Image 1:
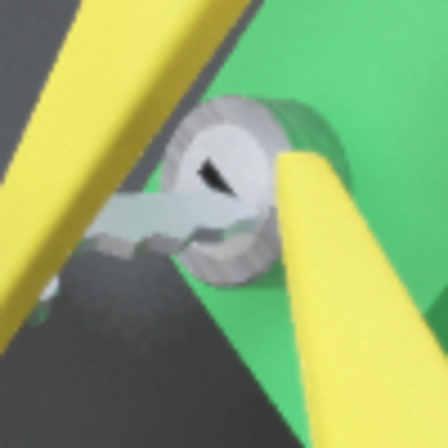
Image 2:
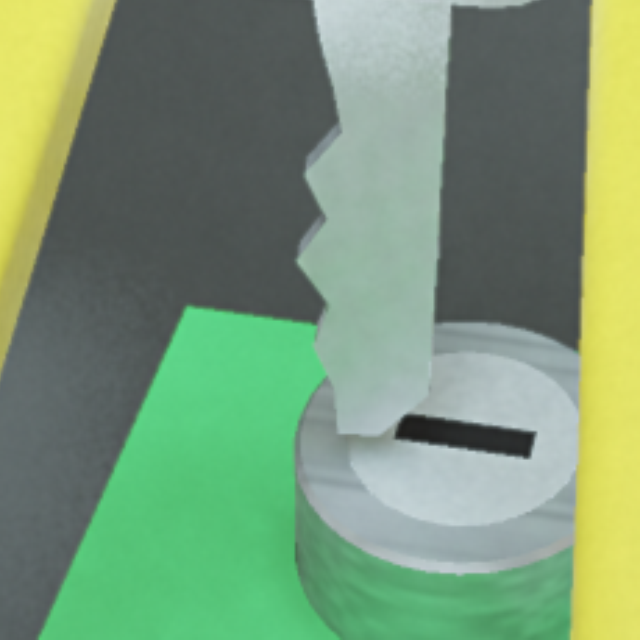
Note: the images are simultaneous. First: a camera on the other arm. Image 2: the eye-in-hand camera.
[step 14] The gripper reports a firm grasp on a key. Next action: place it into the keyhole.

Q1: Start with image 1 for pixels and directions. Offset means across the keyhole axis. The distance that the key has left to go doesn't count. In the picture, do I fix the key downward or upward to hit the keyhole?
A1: Fix it upward in the picture.
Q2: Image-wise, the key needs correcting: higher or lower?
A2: Higher
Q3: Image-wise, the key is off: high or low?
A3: Low
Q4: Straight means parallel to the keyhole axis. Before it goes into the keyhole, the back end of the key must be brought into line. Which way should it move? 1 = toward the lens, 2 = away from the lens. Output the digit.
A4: 1
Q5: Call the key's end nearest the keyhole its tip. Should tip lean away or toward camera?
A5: away
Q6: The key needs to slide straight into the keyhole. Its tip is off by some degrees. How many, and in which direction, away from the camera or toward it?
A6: 5 degrees, toward the camera.
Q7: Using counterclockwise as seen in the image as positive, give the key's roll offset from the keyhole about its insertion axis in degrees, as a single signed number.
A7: 8
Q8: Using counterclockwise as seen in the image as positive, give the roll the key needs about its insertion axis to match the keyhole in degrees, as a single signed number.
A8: -8
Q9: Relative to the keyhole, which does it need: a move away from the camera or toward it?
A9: away
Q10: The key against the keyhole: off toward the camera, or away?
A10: toward the camera
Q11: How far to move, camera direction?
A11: 6 mm away from the camera.
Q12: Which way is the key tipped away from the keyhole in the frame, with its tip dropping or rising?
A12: rising
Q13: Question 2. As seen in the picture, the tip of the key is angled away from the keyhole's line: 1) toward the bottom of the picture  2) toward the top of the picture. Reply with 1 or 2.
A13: 2
